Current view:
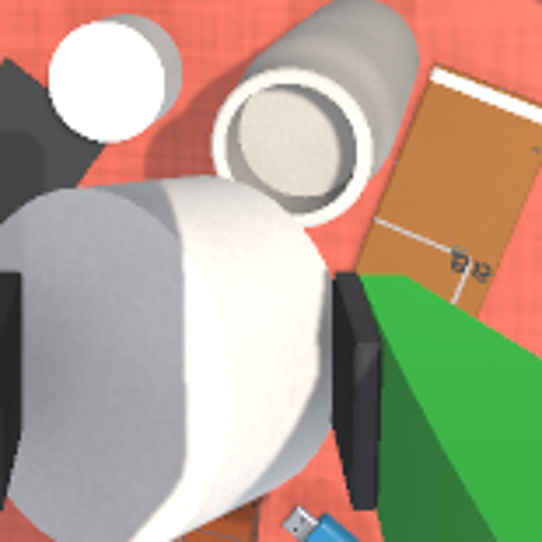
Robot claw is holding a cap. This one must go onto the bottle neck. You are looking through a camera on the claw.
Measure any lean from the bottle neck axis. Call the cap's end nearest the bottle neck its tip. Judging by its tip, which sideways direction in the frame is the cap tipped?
Right

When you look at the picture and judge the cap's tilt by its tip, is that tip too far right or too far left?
The tip is too far right.

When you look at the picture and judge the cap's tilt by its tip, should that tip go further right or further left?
The tip should go further left.

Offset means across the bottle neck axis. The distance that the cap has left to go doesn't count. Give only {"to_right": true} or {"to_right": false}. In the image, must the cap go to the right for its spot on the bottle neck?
{"to_right": false}

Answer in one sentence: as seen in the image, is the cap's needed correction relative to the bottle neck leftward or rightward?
Its needed correction is leftward.

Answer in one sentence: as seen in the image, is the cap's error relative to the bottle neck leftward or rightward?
Its error is rightward.

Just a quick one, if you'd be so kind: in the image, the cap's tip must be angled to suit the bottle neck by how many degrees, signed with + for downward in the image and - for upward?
-8°

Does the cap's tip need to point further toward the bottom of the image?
No
